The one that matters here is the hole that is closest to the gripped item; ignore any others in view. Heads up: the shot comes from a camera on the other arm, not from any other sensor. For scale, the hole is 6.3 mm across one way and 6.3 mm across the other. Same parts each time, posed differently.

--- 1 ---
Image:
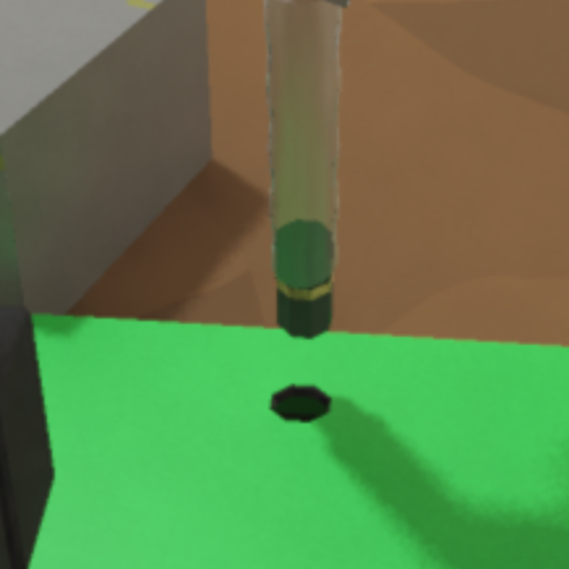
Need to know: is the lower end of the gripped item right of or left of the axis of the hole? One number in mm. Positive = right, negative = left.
0.5
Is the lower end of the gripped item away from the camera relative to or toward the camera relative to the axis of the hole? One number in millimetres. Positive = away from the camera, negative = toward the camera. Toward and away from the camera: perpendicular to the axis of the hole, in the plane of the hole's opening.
3.0
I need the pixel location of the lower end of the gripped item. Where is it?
(305, 321)
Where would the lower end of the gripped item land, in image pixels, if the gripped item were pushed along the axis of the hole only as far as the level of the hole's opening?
(304, 387)

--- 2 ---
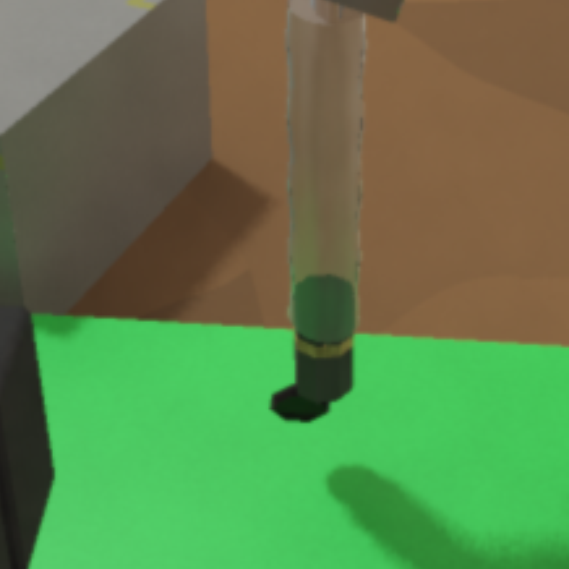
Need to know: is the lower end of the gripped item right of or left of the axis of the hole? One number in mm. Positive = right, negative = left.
2.6
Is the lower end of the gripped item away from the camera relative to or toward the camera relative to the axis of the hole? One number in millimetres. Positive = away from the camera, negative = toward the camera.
-9.4
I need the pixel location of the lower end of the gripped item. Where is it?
(323, 386)
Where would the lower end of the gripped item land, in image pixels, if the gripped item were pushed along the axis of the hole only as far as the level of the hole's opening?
(322, 455)

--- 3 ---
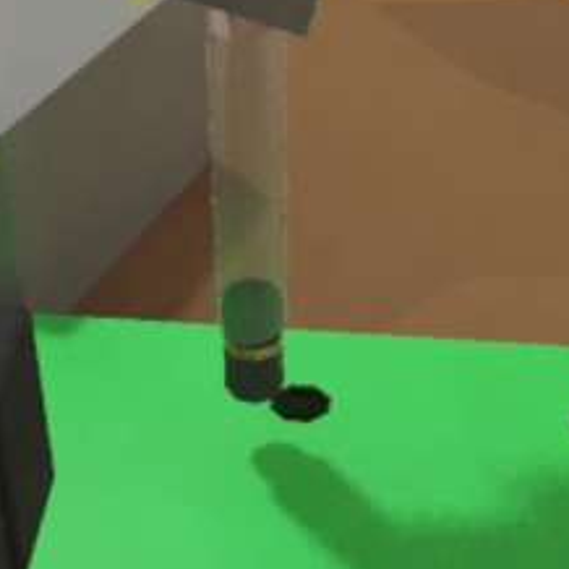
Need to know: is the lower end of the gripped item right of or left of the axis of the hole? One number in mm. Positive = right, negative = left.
-5.2
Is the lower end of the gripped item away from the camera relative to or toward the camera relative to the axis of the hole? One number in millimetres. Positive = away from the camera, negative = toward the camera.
-6.5
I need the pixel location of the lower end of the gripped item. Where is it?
(254, 387)
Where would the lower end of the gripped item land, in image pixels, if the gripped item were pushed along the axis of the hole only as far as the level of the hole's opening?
(255, 439)

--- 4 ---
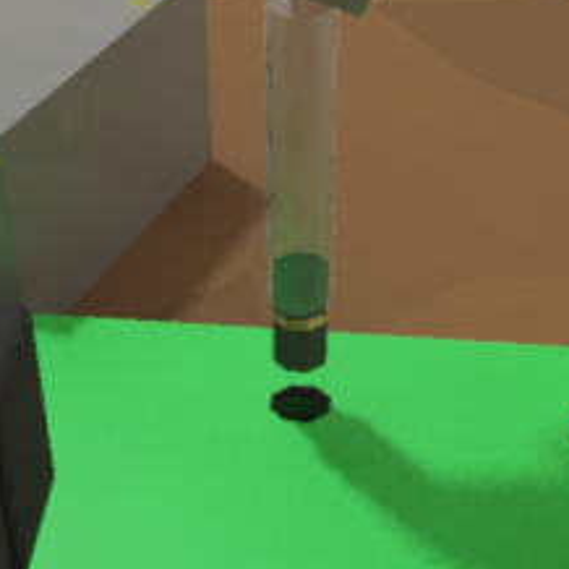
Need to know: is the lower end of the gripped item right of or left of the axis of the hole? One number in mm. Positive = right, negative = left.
0.0
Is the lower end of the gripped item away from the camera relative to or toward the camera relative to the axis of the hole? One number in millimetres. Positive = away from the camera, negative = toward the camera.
0.0
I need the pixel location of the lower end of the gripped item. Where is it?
(300, 357)
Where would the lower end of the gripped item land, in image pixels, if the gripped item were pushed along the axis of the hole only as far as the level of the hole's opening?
(300, 403)

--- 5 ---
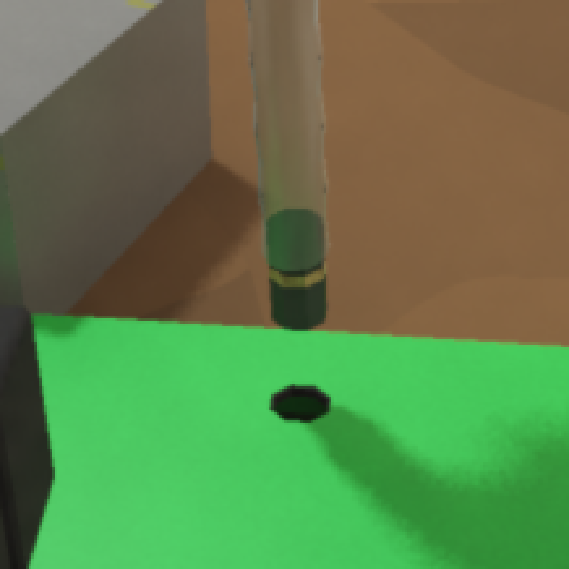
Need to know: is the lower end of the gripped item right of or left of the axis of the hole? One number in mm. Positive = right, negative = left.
-0.1
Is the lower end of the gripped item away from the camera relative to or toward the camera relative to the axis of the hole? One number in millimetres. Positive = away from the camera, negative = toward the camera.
1.7
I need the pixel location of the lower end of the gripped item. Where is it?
(299, 316)
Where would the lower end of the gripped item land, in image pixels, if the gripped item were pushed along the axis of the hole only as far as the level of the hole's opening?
(299, 393)
